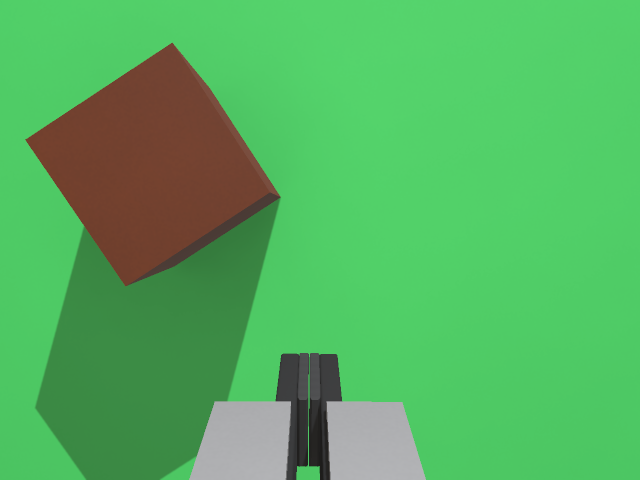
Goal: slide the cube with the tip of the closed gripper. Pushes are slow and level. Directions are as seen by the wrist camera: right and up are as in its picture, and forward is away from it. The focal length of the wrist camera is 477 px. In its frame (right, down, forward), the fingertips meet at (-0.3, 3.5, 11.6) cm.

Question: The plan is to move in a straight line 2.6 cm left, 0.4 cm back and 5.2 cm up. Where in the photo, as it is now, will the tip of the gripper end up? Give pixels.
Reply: (199, 167)

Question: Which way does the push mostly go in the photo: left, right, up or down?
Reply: up

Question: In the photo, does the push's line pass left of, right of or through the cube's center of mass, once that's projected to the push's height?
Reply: Right of it

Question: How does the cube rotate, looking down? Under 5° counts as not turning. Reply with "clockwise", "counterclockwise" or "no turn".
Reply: counterclockwise

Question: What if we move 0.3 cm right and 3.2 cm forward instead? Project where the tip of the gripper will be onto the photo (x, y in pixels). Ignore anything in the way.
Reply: (322, 352)

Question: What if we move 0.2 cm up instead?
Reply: (309, 374)

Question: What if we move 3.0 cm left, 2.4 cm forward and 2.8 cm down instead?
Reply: (208, 453)

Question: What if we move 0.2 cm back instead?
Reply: (308, 385)
